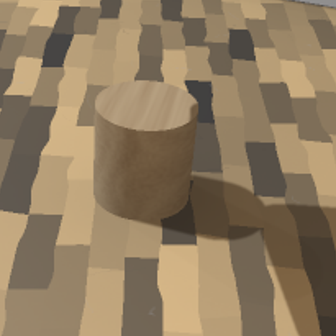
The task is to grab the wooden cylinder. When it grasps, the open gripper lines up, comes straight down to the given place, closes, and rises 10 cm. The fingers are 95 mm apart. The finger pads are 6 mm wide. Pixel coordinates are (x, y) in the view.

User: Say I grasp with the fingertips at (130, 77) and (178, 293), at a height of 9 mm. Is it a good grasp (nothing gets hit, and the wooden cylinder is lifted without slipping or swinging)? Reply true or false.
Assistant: true
